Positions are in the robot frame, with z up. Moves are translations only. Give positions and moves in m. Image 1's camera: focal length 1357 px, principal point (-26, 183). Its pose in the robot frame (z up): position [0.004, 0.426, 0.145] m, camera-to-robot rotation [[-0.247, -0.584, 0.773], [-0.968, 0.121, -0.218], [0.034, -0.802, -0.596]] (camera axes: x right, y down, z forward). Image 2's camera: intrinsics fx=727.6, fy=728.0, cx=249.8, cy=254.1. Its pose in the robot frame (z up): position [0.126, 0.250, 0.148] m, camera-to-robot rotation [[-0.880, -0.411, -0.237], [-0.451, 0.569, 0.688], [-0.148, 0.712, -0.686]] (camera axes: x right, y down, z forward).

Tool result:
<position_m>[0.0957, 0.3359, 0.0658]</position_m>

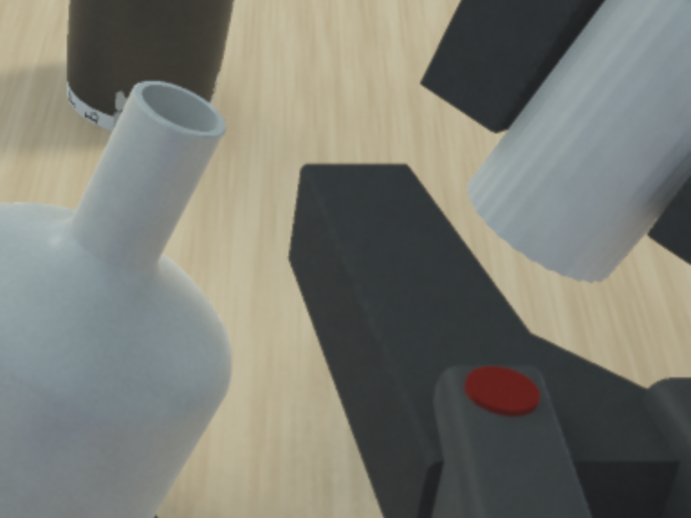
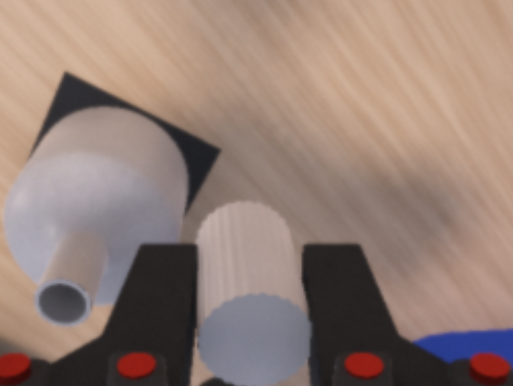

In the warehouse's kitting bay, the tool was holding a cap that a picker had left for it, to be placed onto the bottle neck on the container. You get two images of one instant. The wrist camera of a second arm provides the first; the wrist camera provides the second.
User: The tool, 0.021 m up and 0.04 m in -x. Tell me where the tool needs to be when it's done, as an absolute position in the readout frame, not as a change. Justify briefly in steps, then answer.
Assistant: Now at [0.0957, 0.3359, 0.0658]
Move by [-0.0400, 0.0000, 0.0210]
x: 0.0957 - 0.0400 = 0.0557
y: 0.3359 + 0.0000 = 0.3359
z: 0.0658 + 0.0210 = 0.0868
Answer: [0.0557, 0.3359, 0.0868]

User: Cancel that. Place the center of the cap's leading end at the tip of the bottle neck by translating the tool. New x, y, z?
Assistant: [0.1190, 0.3678, 0.0700]
